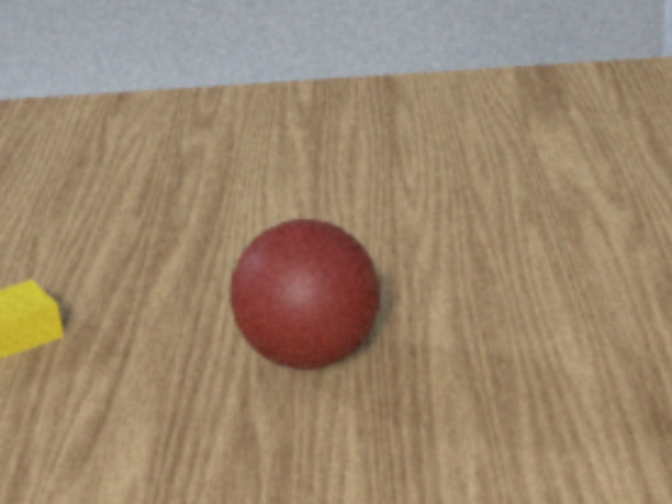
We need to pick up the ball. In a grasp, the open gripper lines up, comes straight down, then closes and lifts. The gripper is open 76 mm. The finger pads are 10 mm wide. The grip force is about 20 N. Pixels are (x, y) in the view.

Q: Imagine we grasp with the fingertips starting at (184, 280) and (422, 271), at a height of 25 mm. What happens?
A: It's held firmly, and lifts cleanly.
